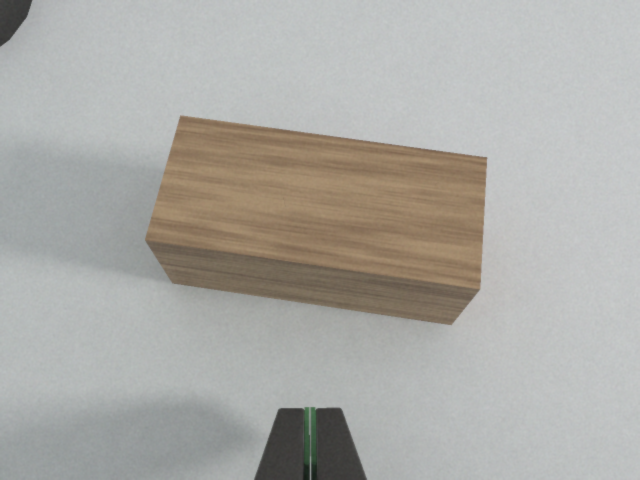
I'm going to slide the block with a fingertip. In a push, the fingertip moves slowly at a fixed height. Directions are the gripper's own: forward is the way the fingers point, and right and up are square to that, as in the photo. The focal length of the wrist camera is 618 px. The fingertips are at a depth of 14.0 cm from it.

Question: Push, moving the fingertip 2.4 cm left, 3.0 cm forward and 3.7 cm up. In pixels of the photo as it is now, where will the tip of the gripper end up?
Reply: (216, 233)

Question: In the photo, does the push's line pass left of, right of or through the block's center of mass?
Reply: Left of it

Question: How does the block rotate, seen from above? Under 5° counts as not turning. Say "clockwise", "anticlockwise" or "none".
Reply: clockwise

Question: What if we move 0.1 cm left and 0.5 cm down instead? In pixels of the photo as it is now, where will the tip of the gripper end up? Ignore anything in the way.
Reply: (306, 446)
